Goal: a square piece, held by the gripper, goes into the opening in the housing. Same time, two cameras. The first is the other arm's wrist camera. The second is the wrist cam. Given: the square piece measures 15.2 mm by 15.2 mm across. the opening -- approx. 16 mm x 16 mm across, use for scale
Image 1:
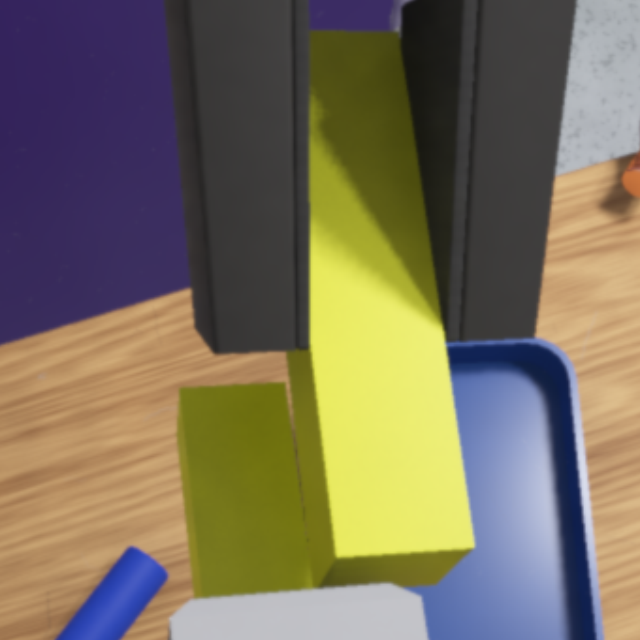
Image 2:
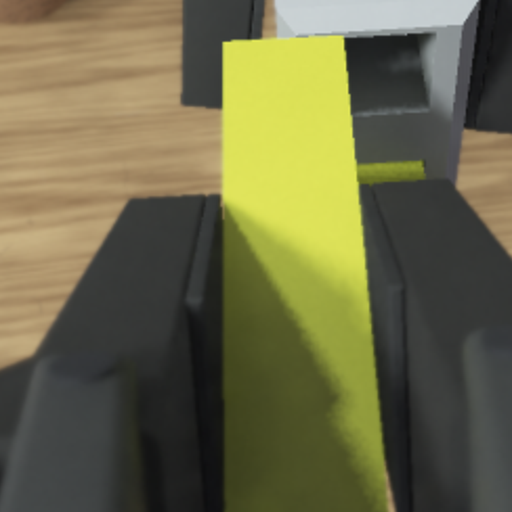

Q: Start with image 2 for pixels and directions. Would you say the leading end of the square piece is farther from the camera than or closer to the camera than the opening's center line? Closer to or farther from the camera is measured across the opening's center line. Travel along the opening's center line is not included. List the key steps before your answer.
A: Image 2: tip at [285, 80], opening at [374, 77]
Image 1: tip at [389, 572], opening at [284, 613]
Let g be the gap along the axis, d the offset away from image 2's camera, and s the offset to the right in image 2
s ≈ -11.9 mm
In image 2 it looks -1.2 mm out along the axis: 0.74 g + 0.67 d + 0.03 s = -1.2
In image 1 it looks 3.2 mm out along the axis: 0.97 g - 0.25 d + 0.06 s = 3.2
Solving: g = 2.9 mm, d = -4.4 mm
Answer: Closer
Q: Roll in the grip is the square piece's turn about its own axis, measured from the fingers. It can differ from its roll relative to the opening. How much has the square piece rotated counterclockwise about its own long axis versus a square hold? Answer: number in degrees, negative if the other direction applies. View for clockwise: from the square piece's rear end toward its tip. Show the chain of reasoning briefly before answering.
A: Across its tip, its midline runs from [228, 83] to [343, 77]
Square in the fingers, that would run from [228, 83] to [343, 77]
So it's rolled about 0°
Answer: 0
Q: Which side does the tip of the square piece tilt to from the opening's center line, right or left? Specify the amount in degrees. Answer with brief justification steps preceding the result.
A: Tip at [285, 80]
50 mm back along its center line: [302, 419]
If it were straight, that would be at [308, 426]
The difference has a component of 4.9 px left
At about 9.46 px/mm, that's 4.9 / 9.46 = 0.5 mm
Its rear end leans asin(0.5 / 50) = 1° that way, so its tip points right
Answer: 1 degree right
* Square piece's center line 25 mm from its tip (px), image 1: [363, 370]
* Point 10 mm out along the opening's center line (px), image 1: [274, 532]
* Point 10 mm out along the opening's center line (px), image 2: [381, 133]
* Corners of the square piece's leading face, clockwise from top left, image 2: [223, 41], [343, 35], [343, 115], [232, 121]
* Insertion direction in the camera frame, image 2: [-0.05, -0.79, 0.61]
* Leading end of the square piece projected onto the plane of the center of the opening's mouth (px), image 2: [284, 64]
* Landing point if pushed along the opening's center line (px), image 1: [393, 596]
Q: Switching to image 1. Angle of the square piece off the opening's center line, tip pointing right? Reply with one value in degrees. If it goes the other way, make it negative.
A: -1
